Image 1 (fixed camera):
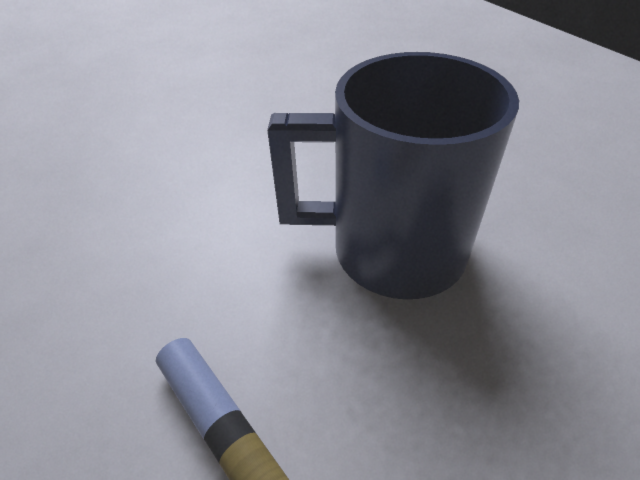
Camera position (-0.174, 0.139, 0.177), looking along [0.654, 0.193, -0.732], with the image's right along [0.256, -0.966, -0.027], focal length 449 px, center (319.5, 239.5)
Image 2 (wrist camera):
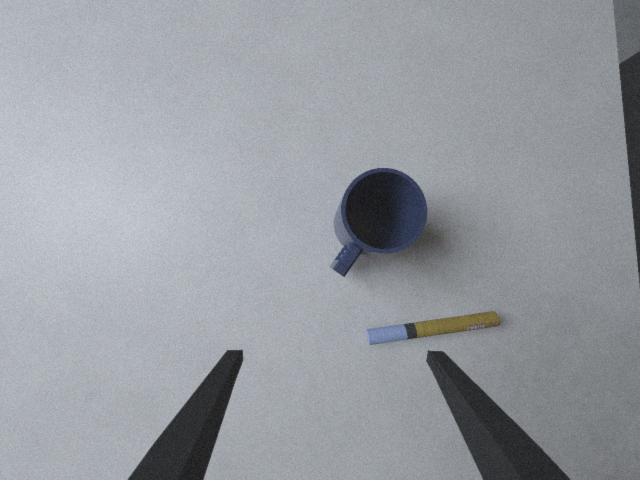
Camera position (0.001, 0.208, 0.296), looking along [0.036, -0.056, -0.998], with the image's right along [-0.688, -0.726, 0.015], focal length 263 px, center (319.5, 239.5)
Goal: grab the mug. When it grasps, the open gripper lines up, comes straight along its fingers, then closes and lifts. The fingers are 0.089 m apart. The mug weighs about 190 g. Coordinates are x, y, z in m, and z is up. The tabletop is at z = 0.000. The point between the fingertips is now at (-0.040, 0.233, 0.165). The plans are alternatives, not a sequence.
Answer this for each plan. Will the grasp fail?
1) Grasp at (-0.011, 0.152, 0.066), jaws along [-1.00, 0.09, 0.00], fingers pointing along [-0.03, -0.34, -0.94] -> No
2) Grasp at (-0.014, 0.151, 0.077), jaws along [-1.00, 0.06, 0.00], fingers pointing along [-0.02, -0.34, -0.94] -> No
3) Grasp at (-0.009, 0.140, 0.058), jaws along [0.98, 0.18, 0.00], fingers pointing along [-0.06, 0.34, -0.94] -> No
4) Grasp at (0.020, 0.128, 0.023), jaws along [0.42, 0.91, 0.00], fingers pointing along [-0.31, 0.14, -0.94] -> Yes
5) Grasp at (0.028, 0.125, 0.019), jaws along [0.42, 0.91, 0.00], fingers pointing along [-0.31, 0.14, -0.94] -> Yes
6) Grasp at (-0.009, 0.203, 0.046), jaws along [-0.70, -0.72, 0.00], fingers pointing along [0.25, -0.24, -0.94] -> No
